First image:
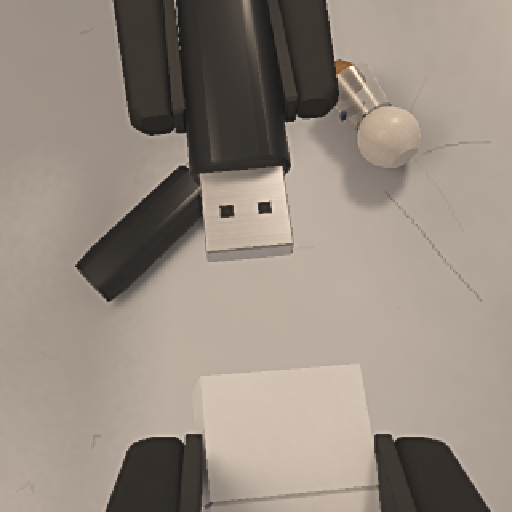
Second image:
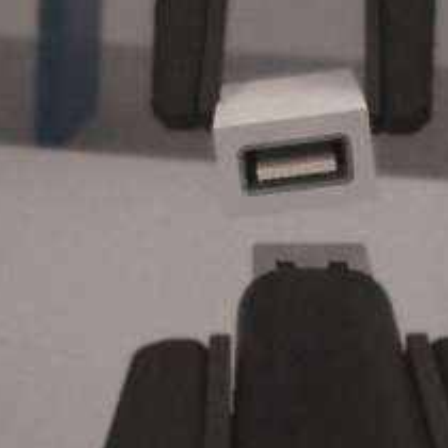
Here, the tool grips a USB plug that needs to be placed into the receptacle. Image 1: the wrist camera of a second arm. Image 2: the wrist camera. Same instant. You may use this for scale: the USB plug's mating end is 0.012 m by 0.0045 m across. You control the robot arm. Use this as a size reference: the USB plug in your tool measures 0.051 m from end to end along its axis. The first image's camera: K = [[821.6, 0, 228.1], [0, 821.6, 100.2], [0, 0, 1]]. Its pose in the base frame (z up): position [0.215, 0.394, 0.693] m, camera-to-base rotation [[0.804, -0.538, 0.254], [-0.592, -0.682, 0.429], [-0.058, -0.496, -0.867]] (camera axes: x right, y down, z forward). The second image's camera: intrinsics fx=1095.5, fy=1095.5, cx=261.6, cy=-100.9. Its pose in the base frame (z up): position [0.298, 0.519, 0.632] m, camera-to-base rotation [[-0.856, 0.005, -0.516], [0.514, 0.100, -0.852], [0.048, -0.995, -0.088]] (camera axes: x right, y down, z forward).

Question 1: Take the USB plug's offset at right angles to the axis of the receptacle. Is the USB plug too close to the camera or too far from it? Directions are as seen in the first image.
Too far
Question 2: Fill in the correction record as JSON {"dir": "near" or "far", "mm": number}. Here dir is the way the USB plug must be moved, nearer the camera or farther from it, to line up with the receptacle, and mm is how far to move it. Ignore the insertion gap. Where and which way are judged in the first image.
{"dir": "near", "mm": 5}
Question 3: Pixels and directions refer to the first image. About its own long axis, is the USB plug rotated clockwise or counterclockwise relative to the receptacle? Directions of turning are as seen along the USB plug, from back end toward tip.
clockwise
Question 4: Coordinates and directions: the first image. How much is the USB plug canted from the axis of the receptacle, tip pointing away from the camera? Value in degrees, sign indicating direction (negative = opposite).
-1.3
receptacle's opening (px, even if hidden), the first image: (272, 378)
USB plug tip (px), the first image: (250, 254)
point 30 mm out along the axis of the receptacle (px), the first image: (246, 155)
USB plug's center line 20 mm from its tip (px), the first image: (235, 125)
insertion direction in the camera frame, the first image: [0.10, 0.88, -0.47]
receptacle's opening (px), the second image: (295, 164)
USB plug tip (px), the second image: (309, 263)
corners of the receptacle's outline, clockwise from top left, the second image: (242, 151), (344, 137), (349, 178), (247, 191)
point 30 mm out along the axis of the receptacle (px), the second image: (307, 258)
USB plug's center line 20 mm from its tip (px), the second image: (319, 356)
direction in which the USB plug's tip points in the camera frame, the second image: [0.00, -0.07, 1.00]
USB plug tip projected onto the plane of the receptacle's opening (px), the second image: (302, 208)
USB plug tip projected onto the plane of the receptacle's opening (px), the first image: (265, 386)
